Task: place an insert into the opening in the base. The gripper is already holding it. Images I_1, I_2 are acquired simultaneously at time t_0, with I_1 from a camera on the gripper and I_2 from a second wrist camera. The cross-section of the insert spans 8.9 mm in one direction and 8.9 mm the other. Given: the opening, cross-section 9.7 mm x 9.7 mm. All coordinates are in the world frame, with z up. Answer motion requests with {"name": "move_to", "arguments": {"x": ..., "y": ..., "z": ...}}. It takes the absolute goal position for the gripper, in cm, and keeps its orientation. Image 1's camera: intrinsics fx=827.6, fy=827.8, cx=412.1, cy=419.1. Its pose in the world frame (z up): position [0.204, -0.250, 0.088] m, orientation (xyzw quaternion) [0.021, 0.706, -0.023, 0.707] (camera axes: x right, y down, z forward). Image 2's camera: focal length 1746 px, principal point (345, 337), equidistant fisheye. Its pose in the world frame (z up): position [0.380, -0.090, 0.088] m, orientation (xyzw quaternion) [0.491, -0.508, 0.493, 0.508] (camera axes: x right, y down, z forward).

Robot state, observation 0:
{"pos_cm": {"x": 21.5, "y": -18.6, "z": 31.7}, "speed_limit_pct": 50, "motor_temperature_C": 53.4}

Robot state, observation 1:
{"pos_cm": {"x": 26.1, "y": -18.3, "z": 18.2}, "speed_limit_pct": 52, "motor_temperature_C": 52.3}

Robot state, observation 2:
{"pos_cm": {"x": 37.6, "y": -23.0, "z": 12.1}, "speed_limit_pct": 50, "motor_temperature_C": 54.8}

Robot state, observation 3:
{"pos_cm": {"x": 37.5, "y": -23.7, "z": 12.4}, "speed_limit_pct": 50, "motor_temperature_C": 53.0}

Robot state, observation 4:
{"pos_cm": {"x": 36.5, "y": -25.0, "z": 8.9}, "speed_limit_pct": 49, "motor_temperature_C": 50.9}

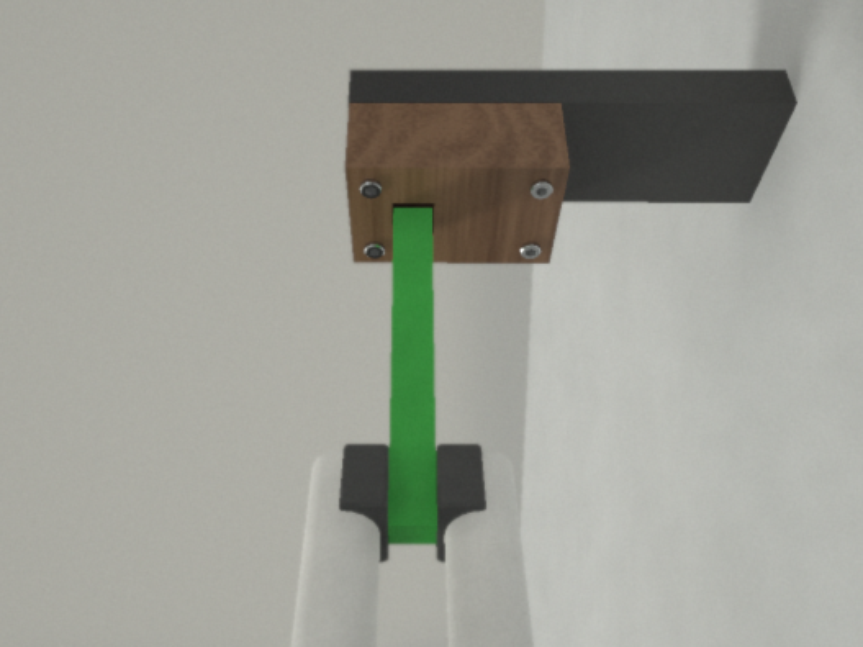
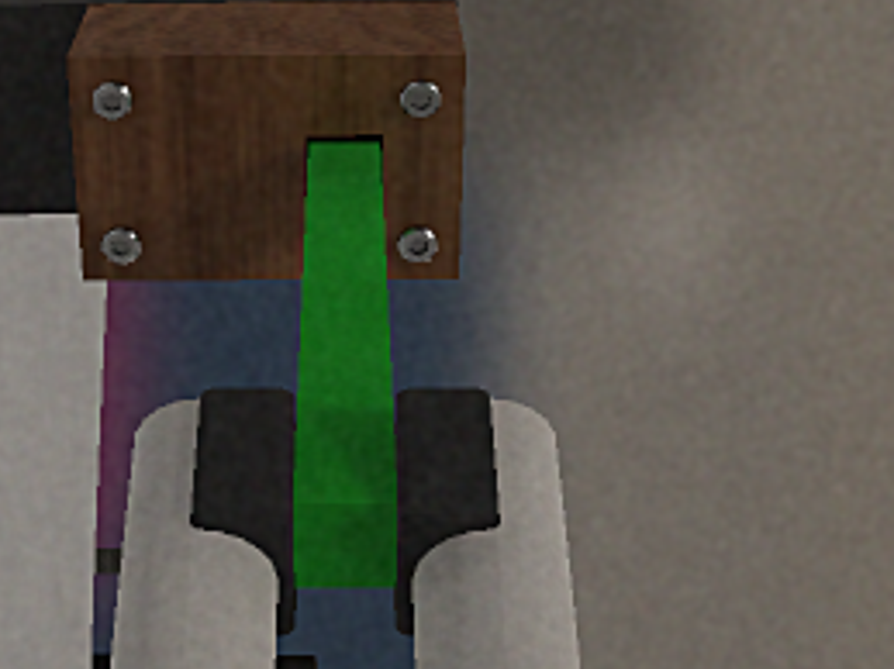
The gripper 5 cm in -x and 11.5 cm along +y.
{"name": "move_to", "arguments": {"x": 31.5, "y": -13.5, "z": 8.9}}
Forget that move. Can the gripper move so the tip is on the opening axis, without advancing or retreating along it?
{"name": "move_to", "arguments": {"x": 36.5, "y": -25.0, "z": 8.9}}
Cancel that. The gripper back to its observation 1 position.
{"name": "move_to", "arguments": {"x": 26.1, "y": -18.3, "z": 18.2}}
